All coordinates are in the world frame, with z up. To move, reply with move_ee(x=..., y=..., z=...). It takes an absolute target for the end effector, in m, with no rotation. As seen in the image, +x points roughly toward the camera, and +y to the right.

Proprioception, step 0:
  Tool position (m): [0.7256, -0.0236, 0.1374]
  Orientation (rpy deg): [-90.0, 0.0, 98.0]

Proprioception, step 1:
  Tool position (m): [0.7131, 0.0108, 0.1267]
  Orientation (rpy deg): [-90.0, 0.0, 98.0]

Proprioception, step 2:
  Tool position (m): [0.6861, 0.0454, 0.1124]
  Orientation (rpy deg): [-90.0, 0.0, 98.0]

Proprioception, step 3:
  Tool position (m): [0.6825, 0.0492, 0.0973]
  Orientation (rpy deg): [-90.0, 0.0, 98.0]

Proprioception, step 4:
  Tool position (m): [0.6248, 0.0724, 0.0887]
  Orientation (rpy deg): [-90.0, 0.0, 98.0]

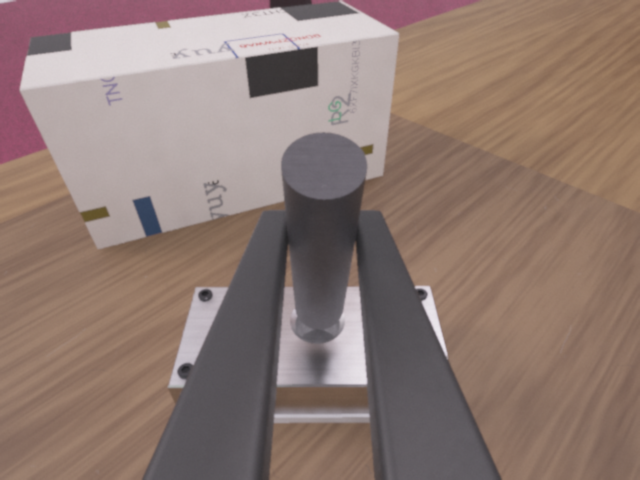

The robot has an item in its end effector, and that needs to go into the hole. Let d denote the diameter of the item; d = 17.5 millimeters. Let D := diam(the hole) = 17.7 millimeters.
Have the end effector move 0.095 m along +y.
move_ee(x=0.6248, y=0.1674, z=0.0887)

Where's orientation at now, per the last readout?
[-90.0, 0.0, 98.0]
